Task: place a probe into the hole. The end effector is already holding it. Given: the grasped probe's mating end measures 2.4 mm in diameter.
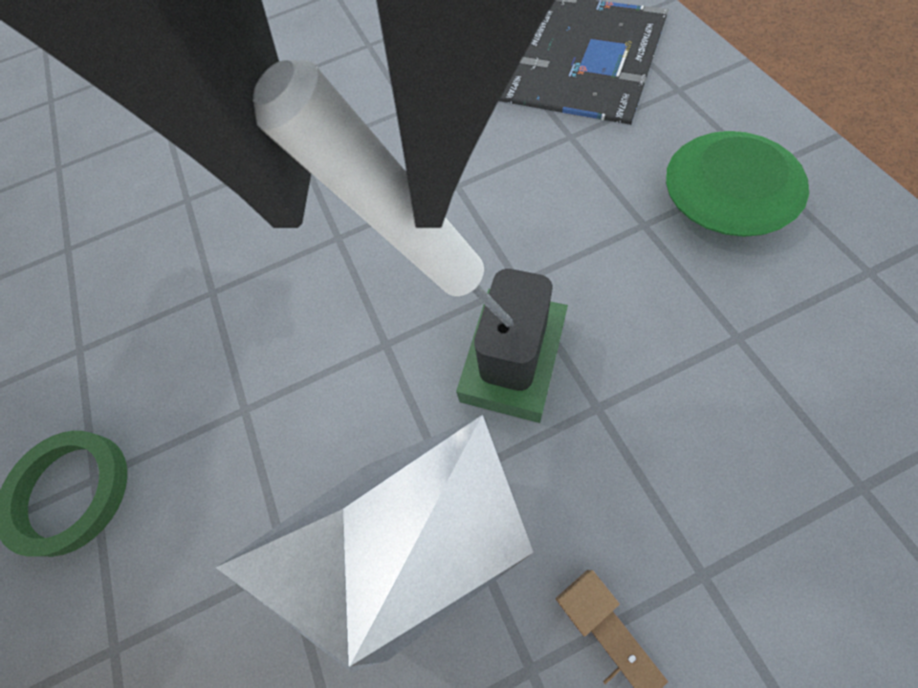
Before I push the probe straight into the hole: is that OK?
No. Tilt the probe's top 20 deg right and 5 deg to the far side, pivoting on its bottom. Shift the probe 2.9 mm left. Then guide it straight in.
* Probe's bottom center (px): (513, 326)
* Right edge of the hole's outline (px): (509, 327)
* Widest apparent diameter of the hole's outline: 12 px
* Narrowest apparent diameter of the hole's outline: 10 px
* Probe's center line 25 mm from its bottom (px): (478, 290)
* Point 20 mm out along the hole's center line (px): (502, 292)
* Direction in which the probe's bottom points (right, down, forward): [0.44, 0.32, 0.84]
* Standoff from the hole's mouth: 1.6 mm
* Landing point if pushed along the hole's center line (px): (513, 329)
